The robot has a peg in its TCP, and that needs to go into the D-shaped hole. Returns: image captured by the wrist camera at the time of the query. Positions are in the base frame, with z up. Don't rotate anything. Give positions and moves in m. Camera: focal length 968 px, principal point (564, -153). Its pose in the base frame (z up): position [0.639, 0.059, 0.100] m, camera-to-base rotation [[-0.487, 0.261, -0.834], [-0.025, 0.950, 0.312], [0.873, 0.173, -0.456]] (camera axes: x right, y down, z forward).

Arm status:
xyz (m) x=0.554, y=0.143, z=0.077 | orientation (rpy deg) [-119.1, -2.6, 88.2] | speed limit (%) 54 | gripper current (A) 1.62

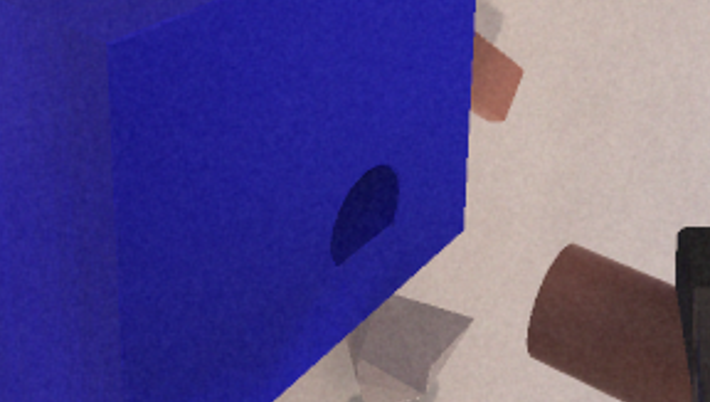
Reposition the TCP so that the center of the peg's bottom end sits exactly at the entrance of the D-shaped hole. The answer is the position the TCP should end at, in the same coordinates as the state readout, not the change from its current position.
x=0.551, y=0.146, z=0.047
